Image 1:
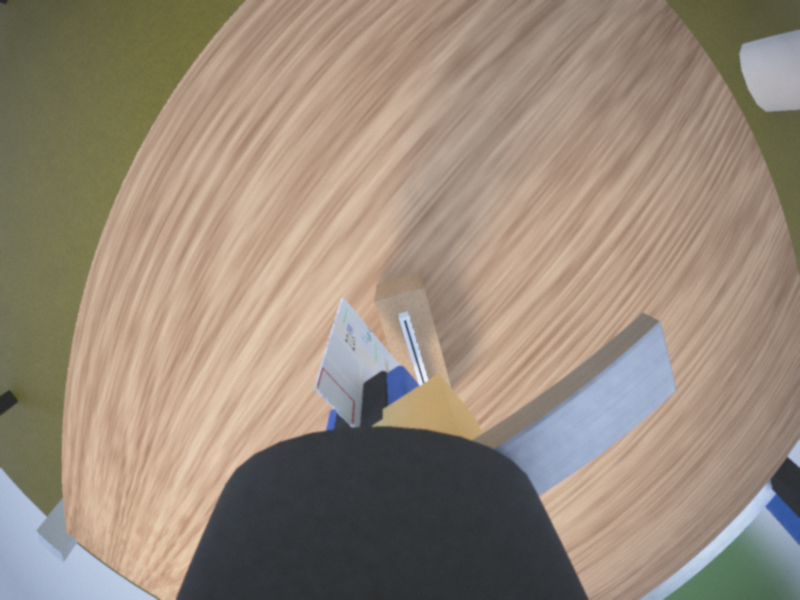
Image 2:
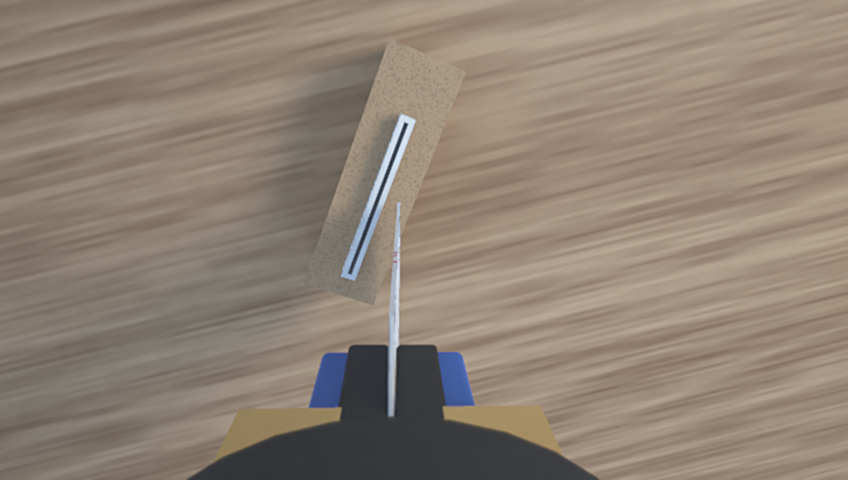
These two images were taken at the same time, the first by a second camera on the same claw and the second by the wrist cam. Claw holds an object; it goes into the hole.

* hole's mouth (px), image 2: (376, 201)
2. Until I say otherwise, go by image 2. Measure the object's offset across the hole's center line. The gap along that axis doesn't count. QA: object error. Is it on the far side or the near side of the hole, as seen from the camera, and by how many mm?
Far side, 26.9 mm
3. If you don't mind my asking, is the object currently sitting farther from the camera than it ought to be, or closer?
farther
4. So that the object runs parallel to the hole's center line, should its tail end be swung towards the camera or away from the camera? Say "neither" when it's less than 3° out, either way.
neither
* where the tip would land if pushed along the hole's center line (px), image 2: (397, 276)
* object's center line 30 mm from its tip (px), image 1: (377, 365)
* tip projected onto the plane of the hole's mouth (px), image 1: (376, 337)
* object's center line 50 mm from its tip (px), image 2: (394, 352)
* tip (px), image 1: (376, 338)
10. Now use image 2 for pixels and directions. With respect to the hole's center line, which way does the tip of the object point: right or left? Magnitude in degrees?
right, 3°
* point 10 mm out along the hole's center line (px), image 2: (376, 209)
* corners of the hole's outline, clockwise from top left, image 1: (403, 322), (406, 321), (432, 406), (429, 407)
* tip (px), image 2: (398, 279)
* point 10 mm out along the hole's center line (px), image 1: (420, 376)
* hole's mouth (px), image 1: (418, 367)
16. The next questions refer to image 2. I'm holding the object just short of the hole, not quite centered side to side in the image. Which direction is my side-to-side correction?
Leftward.
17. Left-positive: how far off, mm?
-6.3 mm
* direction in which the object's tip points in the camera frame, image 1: [-0.08, -0.29, 0.95]
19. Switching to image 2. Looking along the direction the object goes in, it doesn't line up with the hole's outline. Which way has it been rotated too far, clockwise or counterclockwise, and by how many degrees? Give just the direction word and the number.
counterclockwise 20
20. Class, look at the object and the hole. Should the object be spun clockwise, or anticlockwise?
clockwise
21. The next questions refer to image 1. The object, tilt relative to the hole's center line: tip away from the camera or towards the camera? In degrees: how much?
away, 1°
